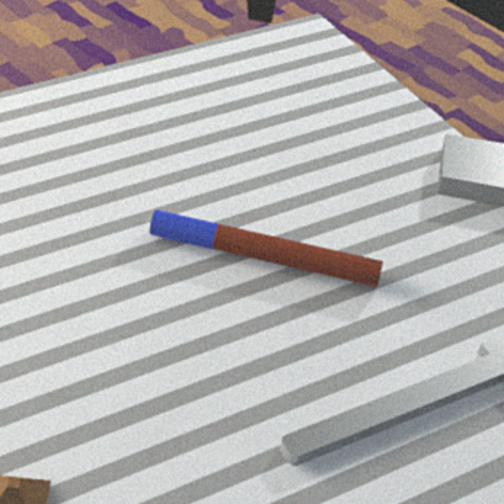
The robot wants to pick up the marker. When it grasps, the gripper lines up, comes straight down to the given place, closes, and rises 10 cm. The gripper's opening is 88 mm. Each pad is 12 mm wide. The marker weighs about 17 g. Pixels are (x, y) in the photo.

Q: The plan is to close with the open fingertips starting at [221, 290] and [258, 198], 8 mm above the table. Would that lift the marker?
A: Yes.
